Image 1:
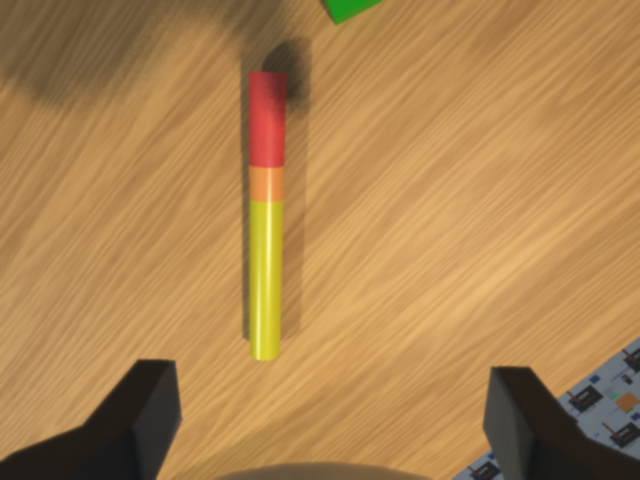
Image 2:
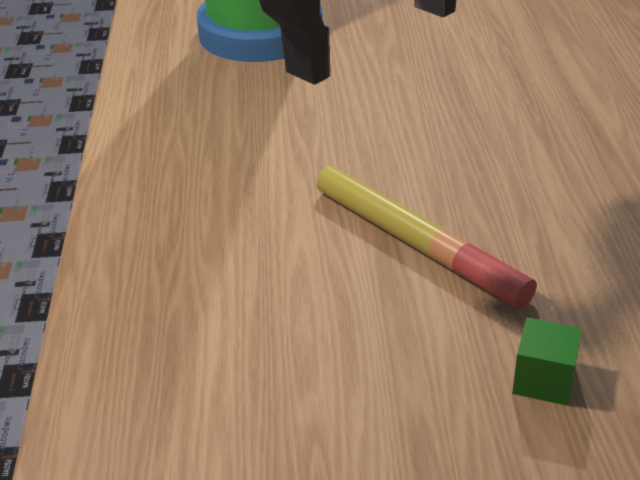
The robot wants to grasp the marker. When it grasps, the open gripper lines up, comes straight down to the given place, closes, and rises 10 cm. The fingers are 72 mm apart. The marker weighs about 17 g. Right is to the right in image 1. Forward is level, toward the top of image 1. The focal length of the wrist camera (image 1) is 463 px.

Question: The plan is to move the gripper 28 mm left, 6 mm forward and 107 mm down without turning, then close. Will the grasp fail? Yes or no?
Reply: Yes

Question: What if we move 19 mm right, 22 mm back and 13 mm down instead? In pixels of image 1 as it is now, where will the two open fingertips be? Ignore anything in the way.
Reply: [271, 428] and [533, 435]

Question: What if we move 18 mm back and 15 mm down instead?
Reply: [203, 409] and [461, 414]
